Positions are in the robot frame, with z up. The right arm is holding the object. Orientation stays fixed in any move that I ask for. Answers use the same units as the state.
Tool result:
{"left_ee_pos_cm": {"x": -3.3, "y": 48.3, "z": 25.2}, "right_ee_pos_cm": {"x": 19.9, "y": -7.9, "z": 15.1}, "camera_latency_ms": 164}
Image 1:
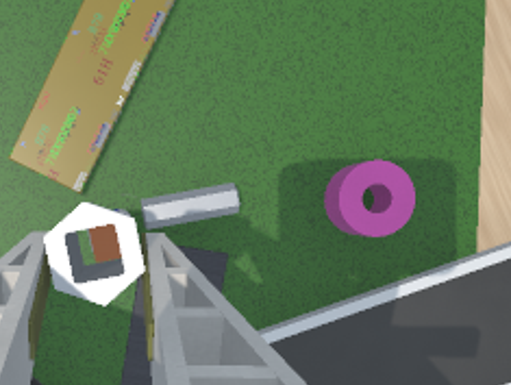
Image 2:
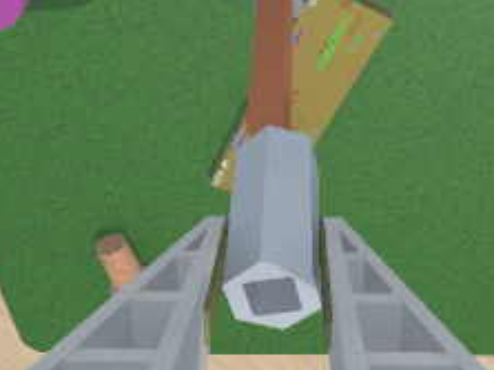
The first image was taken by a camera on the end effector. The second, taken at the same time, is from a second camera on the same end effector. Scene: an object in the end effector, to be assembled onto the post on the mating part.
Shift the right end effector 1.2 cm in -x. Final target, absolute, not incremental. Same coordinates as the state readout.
{"x": 18.7, "y": -7.9, "z": 15.1}
